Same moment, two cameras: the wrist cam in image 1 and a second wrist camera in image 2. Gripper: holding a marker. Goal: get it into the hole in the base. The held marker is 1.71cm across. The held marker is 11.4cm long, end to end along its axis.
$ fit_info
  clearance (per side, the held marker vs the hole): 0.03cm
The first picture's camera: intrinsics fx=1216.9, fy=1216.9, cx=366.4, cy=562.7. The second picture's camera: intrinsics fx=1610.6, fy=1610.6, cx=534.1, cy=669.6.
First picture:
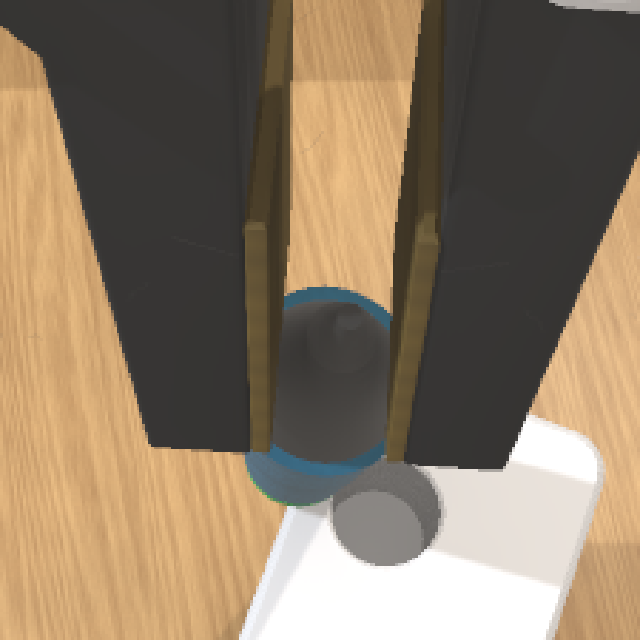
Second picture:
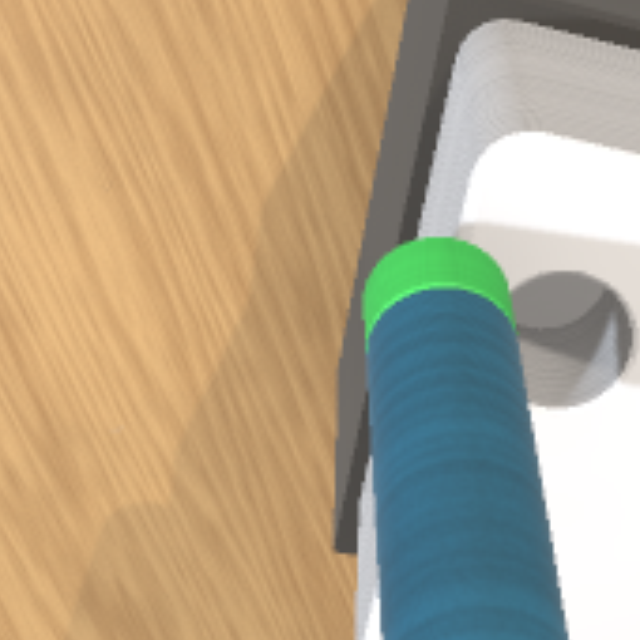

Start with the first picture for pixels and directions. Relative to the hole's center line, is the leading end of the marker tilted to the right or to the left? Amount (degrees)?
left, 0.9°
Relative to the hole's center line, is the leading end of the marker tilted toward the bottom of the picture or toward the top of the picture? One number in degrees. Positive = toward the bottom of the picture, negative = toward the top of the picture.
-9.8
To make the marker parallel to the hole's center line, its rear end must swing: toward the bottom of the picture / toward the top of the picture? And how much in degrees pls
up, 9.8°
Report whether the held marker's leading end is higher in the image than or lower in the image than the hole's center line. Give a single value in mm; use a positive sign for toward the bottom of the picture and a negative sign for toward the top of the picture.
-9
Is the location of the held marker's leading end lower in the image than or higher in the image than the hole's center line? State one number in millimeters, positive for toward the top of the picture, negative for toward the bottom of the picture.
9
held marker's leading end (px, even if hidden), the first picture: (298, 453)
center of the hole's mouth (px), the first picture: (386, 511)
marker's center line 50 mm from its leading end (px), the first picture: (311, 420)
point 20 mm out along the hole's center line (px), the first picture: (398, 483)
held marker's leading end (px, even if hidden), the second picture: (436, 297)
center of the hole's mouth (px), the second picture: (560, 344)
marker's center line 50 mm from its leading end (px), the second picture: (468, 586)
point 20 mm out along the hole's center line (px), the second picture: (576, 420)
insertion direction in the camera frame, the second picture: [-0.07, -0.58, 0.81]
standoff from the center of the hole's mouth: 2 mm
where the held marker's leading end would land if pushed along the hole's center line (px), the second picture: (436, 290)
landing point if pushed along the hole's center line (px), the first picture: (298, 456)
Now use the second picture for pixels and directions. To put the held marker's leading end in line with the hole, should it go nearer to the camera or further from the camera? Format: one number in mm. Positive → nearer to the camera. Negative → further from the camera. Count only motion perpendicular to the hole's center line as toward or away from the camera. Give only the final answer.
-9
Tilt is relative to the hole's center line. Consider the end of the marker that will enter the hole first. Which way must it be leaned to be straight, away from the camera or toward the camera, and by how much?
Away from the camera, 9.9°
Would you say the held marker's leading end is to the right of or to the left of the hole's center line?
left
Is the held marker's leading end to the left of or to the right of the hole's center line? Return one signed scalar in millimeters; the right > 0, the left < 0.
-14
